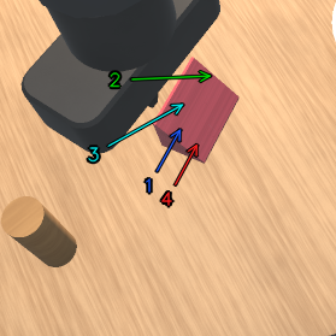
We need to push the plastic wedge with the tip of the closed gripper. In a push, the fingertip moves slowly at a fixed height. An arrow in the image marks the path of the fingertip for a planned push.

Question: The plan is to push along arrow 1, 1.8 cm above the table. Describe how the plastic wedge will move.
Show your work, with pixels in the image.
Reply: The push goes from (157, 171) to (179, 130).
In the image, it goes mostly up.
The center of mass is at (192, 111).
The push's line passes through the center of mass.
Pushing up, through the center of mass, slides it with almost no turn.
Answer: It slides along with almost no turn.
